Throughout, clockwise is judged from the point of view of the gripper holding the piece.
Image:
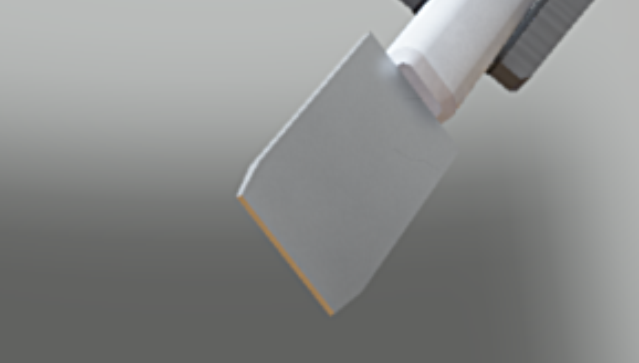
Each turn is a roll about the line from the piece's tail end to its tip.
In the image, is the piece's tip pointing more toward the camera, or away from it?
Toward
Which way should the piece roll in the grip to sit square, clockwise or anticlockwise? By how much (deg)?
Clockwise, 15.4°
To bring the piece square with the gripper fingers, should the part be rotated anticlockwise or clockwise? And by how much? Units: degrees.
Clockwise, 15.4°
